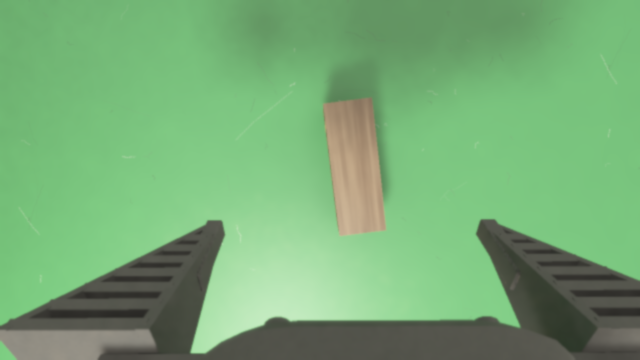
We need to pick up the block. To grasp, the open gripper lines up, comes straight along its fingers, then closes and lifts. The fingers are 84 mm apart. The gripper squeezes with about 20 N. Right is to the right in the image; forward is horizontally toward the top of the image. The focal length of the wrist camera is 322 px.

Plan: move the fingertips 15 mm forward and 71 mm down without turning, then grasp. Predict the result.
It's held firmly, and lifts cleanly.
